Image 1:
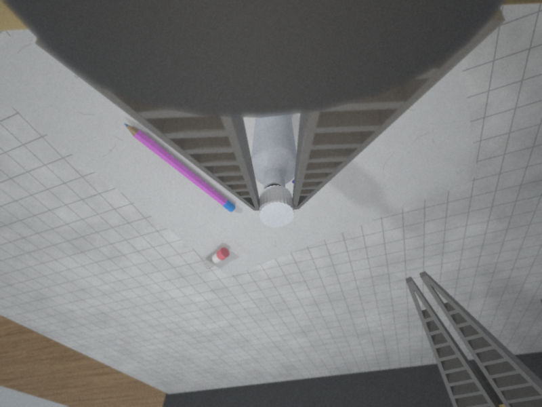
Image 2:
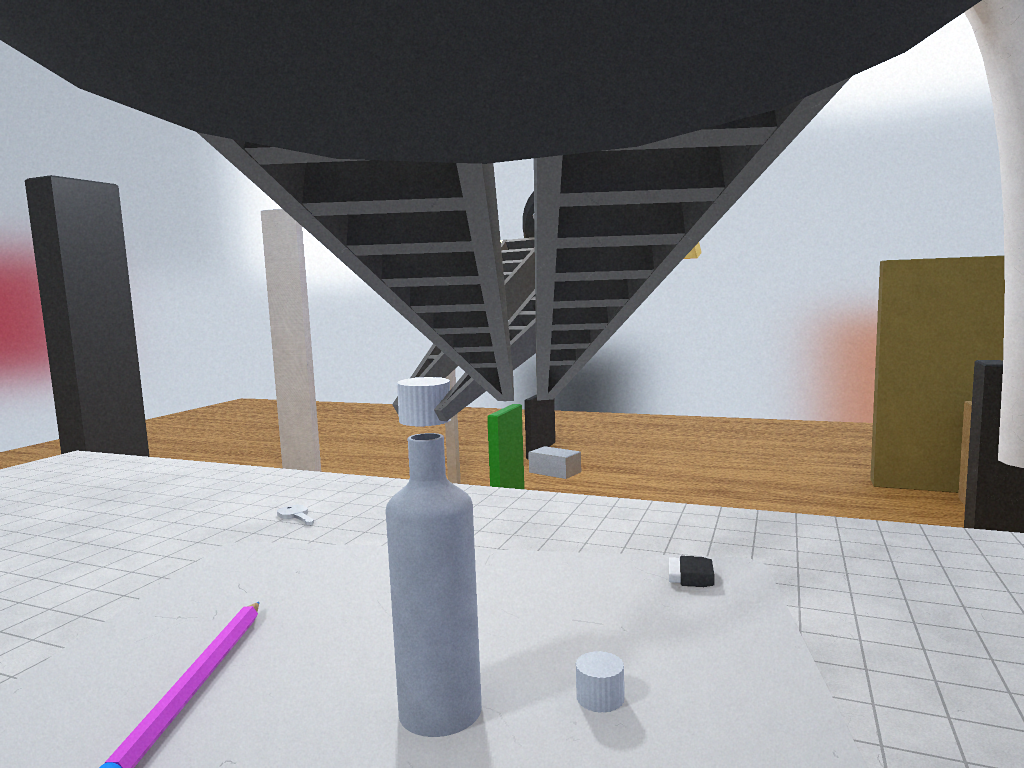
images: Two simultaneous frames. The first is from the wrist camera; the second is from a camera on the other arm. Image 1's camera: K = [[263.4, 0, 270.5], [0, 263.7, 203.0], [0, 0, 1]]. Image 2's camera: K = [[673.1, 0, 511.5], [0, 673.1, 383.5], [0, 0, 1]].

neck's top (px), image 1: (274, 190)
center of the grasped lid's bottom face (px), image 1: (275, 198)
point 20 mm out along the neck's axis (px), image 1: (274, 211)
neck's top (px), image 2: (425, 436)
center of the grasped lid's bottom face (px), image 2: (425, 420)
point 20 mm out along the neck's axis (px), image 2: (423, 387)
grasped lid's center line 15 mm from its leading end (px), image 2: (423, 383)
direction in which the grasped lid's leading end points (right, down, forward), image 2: [0.02, 0.98, 0.18]
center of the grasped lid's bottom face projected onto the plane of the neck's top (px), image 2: (426, 437)
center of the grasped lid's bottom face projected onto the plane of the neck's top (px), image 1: (275, 191)
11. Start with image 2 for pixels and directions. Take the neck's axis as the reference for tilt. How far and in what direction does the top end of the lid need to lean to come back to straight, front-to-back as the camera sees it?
2° away from the camera
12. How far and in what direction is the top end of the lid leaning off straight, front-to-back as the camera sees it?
2° toward the camera
